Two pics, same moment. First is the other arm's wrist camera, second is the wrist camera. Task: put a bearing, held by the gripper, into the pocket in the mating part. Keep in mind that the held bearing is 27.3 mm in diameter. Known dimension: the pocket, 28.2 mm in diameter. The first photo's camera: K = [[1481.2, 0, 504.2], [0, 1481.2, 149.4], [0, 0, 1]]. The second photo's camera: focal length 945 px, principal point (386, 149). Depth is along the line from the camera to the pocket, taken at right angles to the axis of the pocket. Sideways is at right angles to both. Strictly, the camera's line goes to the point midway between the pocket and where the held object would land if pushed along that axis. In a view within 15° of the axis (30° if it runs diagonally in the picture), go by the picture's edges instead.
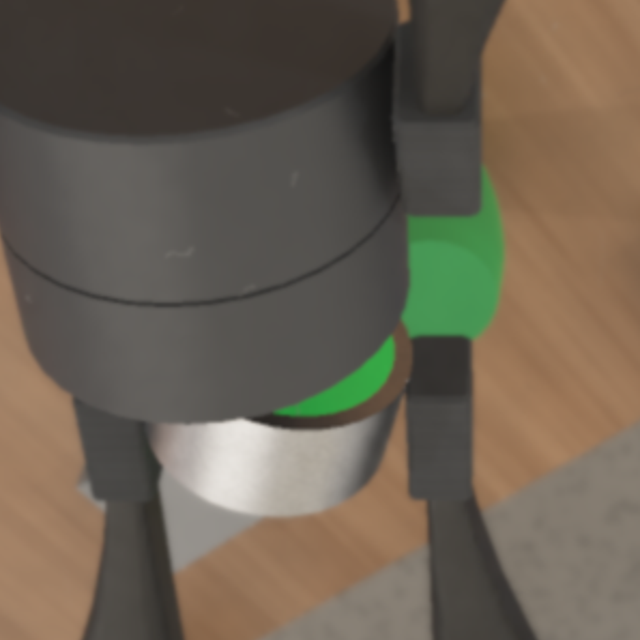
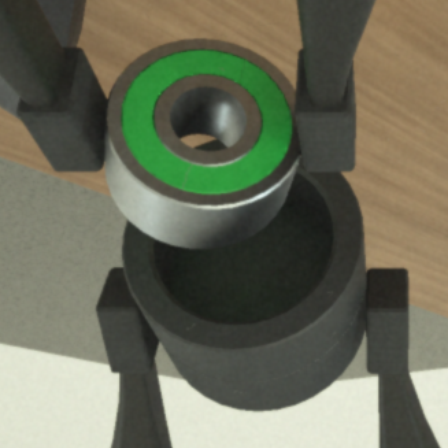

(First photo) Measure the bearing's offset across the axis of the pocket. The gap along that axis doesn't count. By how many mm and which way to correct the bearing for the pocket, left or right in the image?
6.3 mm left
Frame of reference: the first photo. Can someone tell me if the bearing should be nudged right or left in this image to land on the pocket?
It should be nudged left.
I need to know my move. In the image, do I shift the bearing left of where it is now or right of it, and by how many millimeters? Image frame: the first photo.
Left of it, 6.3 mm
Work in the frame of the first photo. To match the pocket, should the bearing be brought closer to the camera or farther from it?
Closer
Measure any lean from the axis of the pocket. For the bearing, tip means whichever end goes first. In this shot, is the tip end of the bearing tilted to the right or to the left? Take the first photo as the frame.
It's tilted to the right.
